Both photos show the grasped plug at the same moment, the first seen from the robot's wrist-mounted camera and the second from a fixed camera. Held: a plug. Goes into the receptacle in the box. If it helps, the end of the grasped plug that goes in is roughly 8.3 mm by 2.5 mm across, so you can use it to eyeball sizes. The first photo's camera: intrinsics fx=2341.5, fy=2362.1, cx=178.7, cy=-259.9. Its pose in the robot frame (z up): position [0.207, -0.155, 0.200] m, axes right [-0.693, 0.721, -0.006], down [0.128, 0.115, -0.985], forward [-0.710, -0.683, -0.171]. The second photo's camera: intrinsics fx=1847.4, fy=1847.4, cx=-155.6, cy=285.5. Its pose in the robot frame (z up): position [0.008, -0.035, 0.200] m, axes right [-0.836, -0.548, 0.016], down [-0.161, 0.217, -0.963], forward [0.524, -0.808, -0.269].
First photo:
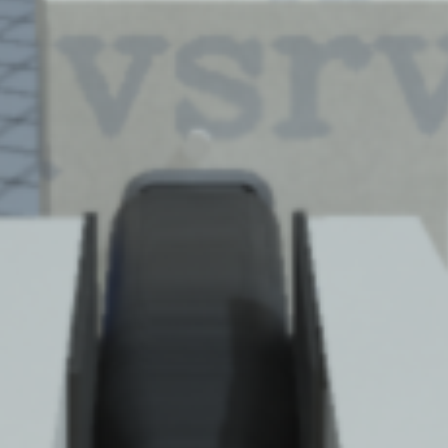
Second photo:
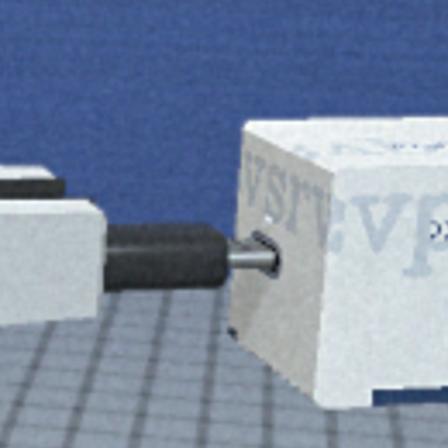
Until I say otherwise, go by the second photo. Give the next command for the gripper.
It's lined up and straight, so push it straight in.

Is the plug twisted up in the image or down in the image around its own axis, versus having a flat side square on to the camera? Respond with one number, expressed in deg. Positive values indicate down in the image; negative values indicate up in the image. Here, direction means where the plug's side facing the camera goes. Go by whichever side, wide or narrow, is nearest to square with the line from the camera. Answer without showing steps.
+15
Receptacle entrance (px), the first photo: (197, 203)
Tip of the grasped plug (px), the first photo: (195, 202)
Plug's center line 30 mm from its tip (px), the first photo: (196, 389)
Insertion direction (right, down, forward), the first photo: [0.00, -0.17, 0.99]
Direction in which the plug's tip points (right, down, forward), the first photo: [0.00, -0.17, 0.99]
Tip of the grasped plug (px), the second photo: (263, 253)
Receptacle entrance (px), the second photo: (265, 254)
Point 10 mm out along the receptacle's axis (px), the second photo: (193, 256)
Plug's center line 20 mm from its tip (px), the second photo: (119, 257)
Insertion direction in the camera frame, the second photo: [0.98, -0.03, 0.18]
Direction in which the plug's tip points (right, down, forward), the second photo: [0.98, -0.03, 0.18]
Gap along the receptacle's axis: 0.2 mm
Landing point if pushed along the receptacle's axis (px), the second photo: (264, 253)
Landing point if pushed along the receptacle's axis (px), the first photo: (195, 201)
